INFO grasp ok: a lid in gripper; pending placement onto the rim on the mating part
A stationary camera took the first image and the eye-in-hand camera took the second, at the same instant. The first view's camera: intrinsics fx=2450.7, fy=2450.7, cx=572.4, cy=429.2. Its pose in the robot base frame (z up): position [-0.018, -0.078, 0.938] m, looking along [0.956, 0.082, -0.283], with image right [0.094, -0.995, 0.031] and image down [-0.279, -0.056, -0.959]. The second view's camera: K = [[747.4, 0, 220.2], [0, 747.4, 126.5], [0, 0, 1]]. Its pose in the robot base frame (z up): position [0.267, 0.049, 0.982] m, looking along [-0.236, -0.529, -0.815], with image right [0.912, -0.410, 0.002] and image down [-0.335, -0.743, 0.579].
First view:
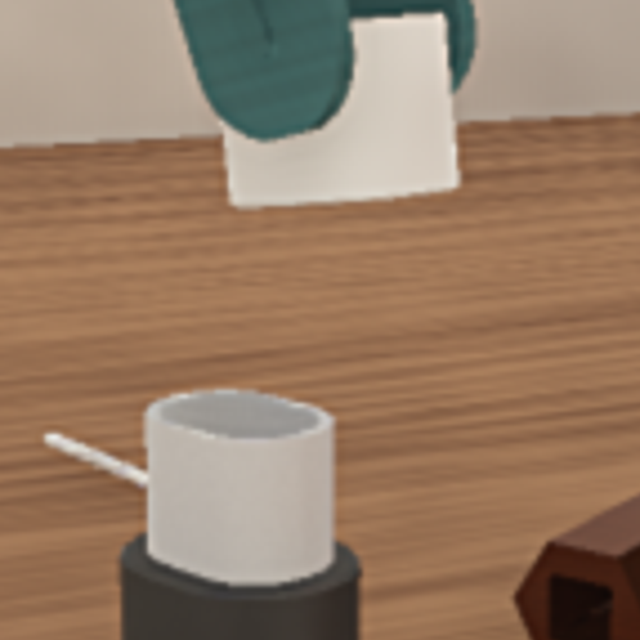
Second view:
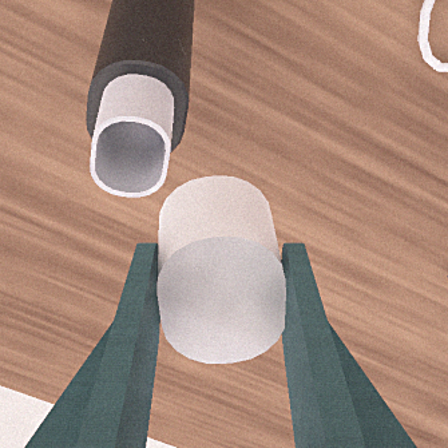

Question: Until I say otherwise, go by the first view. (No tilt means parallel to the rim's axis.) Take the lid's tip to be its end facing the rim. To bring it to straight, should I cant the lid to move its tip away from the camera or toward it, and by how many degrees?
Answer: Tip away from the camera, 8.0°
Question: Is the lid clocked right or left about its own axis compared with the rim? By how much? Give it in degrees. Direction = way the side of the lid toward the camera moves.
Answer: 13.7° right
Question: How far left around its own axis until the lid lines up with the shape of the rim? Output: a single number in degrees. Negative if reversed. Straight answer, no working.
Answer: +13.7
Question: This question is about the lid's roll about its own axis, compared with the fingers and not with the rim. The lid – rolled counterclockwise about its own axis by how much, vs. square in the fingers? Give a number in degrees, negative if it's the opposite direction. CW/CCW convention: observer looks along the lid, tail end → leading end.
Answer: +4.3
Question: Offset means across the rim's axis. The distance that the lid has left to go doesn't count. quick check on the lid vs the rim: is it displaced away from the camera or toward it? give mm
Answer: away from the camera, 12.8 mm
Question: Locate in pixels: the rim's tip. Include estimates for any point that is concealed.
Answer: [239, 415]
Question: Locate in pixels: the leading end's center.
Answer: [345, 196]
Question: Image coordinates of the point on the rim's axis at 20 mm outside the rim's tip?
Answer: [237, 220]
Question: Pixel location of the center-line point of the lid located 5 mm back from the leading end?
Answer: [340, 148]
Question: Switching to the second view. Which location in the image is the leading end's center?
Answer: [216, 235]
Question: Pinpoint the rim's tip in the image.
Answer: [129, 158]
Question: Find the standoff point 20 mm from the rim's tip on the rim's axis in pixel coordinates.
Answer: [118, 230]
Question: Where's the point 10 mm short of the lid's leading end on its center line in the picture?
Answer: [220, 271]
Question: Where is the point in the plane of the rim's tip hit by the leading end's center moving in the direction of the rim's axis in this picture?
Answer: [216, 163]
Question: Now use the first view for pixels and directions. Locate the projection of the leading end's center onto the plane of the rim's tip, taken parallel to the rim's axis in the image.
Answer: [344, 381]
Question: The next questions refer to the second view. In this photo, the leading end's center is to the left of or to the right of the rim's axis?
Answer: Right
